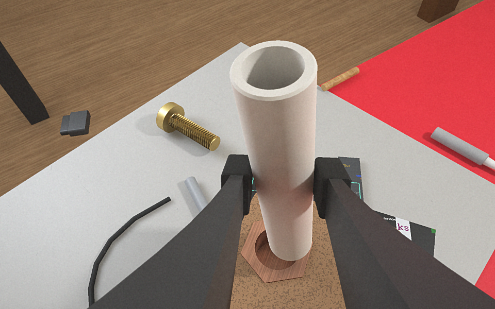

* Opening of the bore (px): (277, 247)
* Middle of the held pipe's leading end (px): (290, 239)
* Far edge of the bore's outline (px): (280, 227)
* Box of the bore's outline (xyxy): [254, 227, 299, 269]
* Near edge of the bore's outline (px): (274, 269)
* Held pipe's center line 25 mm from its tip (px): (288, 221)
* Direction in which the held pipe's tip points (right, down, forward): [0.13, 0.58, 0.81]
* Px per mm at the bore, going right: 1.7
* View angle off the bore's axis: 22.5 deg
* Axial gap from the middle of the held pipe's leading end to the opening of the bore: 13 mm
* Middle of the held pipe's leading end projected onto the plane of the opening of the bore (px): (288, 248)
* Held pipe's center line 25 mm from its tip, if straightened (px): (293, 219)
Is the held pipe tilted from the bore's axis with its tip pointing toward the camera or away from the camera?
Away
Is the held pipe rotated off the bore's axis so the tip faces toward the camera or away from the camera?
Away
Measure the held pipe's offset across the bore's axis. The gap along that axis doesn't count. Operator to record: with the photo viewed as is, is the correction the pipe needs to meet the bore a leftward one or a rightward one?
Leftward
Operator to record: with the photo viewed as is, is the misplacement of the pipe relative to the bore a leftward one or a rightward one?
Rightward
